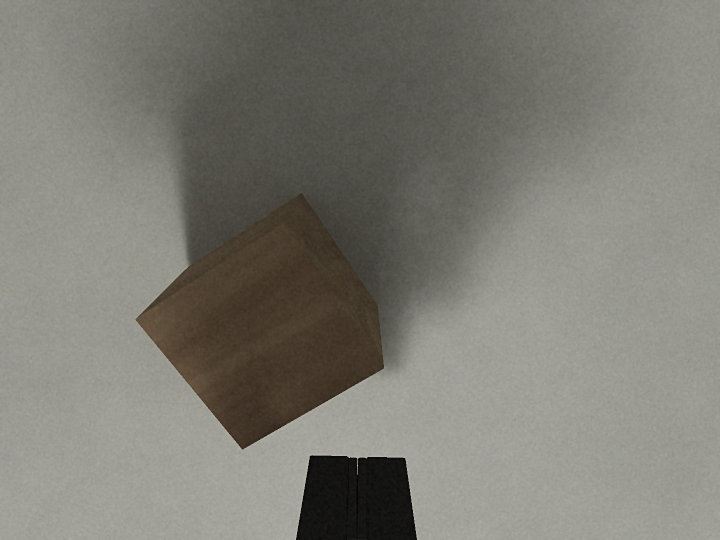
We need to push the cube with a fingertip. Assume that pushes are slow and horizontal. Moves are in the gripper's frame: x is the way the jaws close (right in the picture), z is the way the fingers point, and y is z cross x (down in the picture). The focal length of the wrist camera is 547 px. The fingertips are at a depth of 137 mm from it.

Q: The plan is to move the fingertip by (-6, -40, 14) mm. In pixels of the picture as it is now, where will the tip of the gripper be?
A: (337, 310)

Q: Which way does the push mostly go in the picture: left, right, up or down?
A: up

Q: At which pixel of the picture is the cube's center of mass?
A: (274, 311)

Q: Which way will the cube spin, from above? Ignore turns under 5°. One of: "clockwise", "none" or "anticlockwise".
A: anticlockwise

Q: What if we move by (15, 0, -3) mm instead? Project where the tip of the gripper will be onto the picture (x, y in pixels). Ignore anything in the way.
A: (417, 480)
